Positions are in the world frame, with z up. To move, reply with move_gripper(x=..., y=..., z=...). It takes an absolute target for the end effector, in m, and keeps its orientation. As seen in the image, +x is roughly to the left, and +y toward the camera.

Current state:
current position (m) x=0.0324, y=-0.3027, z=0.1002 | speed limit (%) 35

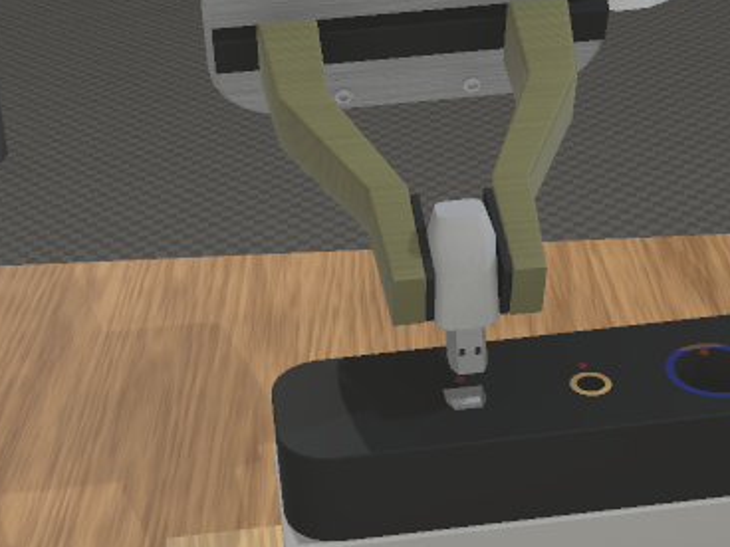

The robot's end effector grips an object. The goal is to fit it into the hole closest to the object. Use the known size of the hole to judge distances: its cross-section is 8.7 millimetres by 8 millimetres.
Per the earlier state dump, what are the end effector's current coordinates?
x=0.0324, y=-0.3027, z=0.1002

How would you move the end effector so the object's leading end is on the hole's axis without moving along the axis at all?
move_gripper(x=0.0335, y=-0.2996, z=0.1002)
